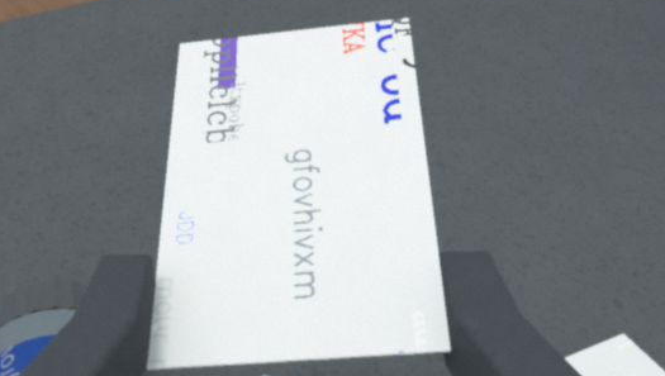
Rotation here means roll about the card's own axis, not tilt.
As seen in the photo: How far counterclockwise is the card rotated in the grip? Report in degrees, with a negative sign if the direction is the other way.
7

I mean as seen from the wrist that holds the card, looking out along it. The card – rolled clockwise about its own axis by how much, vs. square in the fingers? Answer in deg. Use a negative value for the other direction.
-7
